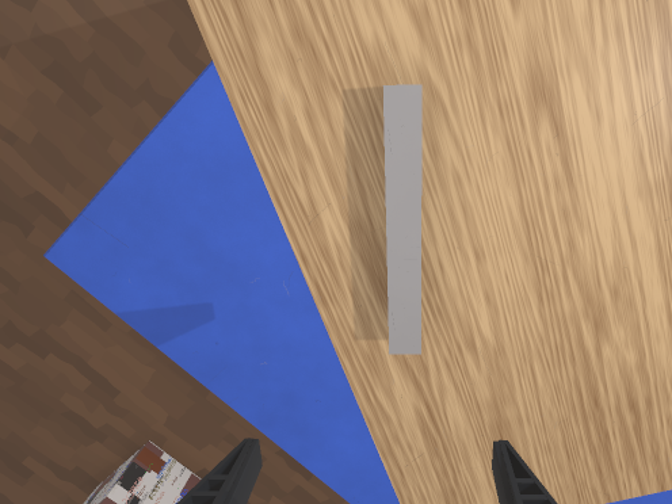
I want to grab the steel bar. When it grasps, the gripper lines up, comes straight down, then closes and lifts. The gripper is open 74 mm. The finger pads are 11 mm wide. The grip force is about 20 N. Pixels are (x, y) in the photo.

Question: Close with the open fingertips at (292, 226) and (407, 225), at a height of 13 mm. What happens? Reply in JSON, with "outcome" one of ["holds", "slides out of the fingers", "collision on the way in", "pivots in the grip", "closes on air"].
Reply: {"outcome": "collision on the way in"}
